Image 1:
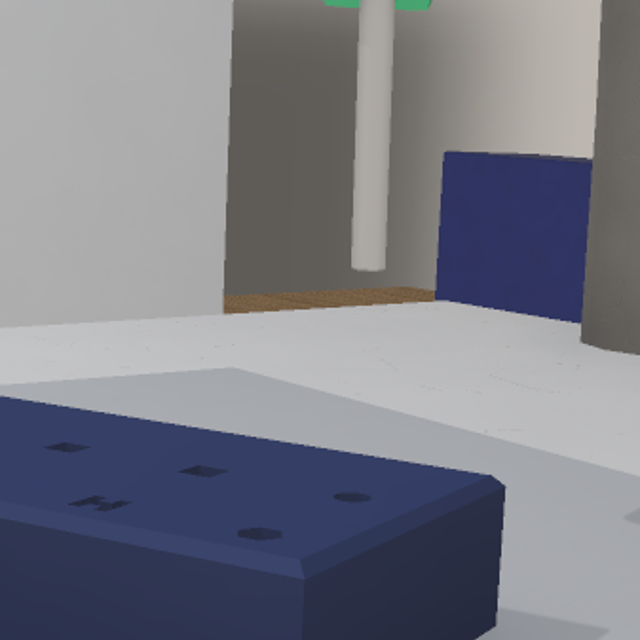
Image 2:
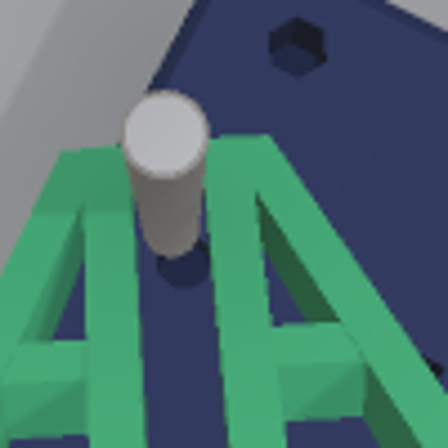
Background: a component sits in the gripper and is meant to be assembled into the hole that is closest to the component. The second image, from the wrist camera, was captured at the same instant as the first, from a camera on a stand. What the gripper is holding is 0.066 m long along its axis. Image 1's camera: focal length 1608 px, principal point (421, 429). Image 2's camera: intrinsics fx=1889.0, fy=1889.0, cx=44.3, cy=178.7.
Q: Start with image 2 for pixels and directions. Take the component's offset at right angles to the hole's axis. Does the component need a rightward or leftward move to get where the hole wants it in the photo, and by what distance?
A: Rightward, 1 mm

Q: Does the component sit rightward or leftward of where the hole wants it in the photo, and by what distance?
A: Leftward, 1 mm

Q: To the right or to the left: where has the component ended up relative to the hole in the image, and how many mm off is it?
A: To the left, 1 mm

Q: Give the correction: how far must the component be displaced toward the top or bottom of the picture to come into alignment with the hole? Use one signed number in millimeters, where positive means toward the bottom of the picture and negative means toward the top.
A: +1 mm
